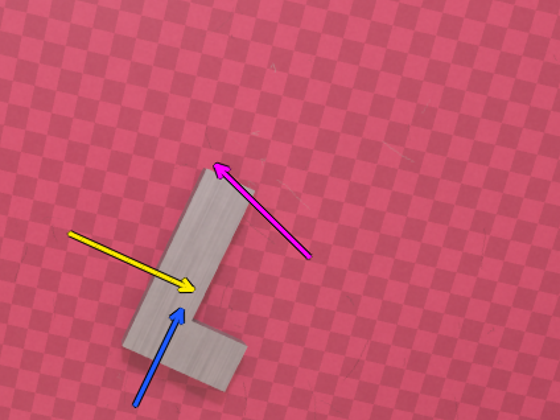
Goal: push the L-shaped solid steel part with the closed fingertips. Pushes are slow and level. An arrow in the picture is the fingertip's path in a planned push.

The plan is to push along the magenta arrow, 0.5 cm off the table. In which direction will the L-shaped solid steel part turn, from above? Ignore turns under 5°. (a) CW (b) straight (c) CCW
c
